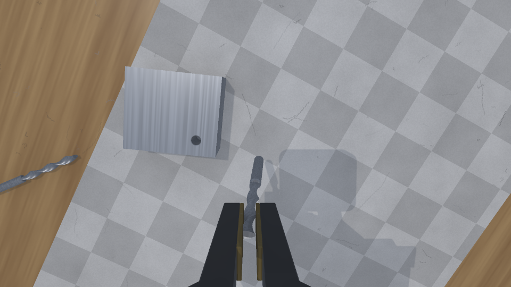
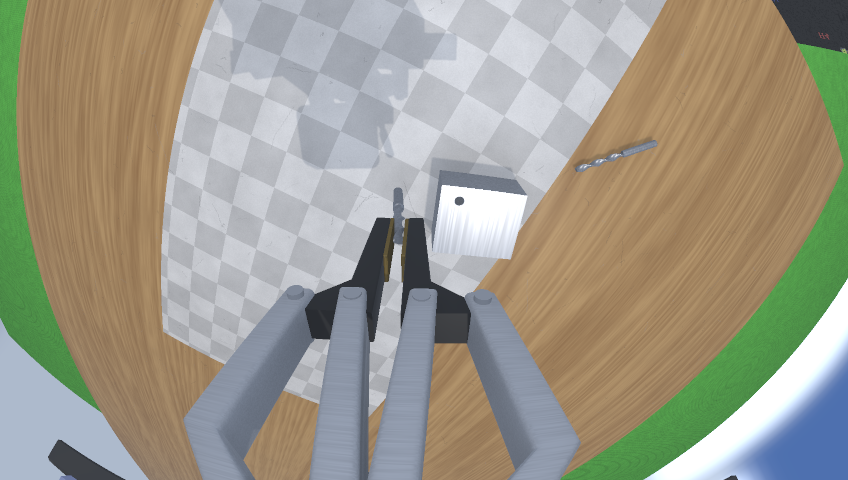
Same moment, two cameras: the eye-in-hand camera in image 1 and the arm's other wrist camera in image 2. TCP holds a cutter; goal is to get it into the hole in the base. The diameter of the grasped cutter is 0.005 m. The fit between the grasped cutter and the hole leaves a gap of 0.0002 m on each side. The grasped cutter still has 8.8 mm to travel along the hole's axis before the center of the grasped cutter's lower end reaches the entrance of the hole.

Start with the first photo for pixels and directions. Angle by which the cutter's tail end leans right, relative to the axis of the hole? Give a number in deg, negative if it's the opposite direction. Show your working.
Leading end at [258, 159]
50 mm back along its center line: [252, 204]
If it were straight, that would be at [262, 191]
The difference has a component of 10.4 px left
At about 2.64 px/mm, that's 10.4 / 2.64 = 3.9 mm
Its tail end leans asin(3.9 / 50) = 4° that way, so its leading end points right
Answer: -4
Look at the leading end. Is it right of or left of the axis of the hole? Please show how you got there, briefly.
Leading end at [258, 159], hole at [195, 140]
Gap along the axis ≈ 8.8 mm
Pushed straight in, it lands at [258, 156]
Its miss has a component of 62.3 px right
Scale that way ≈ 1.78 px/mm
Offset = 62.3 / 1.78 = 35.0 mm
Answer: right
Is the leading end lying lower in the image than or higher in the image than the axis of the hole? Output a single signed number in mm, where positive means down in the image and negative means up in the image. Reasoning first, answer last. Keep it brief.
Leading end at [258, 159], hole at [195, 140]
Gap along the axis ≈ 8.8 mm
Pushed straight in, it lands at [258, 156]
Its miss has a component of 15.9 px down in the image
Scale that way ≈ 1.74 px/mm
Offset = 15.9 / 1.74 = 9.1 mm
Answer: 9.1
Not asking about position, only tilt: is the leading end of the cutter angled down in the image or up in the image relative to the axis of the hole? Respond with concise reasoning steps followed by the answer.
Leading end at [258, 159]
50 mm back along its center line: [252, 204]
If it were straight, that would be at [262, 191]
The difference has a component of 14.0 px down in the image
At about 2.51 px/mm, that's 14.0 / 2.51 = 5.6 mm
Its tail end leans asin(5.6 / 50) = 6° that way, so its leading end points up in the image
Answer: up
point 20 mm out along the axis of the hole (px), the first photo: [188, 147]
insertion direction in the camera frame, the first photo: [-0.02, -0.18, 0.98]
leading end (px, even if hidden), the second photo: [398, 191]
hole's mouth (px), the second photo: [459, 201]
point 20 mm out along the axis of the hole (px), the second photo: [463, 215]
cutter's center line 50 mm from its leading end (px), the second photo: [399, 222]
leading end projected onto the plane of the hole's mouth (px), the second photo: [399, 185]
